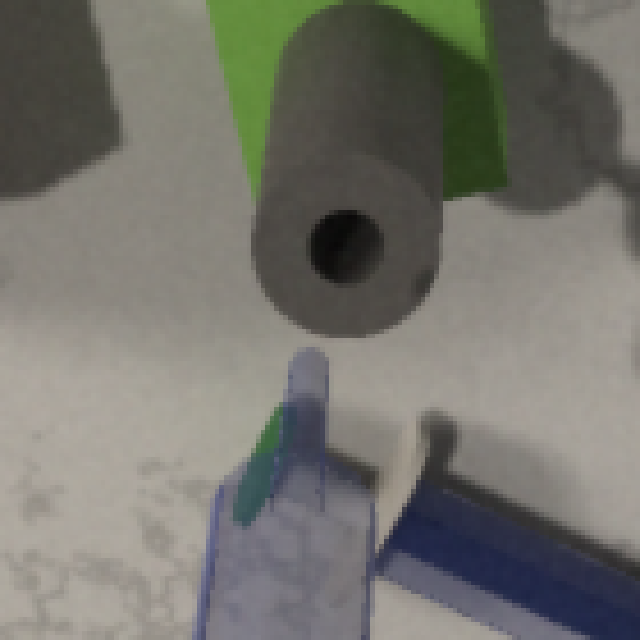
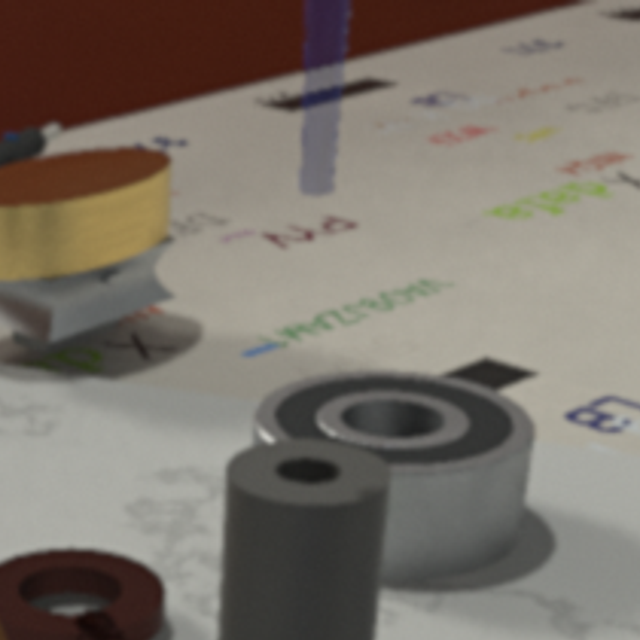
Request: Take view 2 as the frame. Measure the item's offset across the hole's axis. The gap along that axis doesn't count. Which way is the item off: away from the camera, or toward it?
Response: away

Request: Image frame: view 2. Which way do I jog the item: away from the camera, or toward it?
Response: toward

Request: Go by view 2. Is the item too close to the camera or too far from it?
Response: Too far

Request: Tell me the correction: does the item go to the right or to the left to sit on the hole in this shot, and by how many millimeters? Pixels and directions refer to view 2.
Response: To the right, 1.2 millimeters

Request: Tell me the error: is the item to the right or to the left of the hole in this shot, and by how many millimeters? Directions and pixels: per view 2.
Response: To the left, 1.2 millimeters

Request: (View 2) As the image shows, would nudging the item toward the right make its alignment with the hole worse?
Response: No
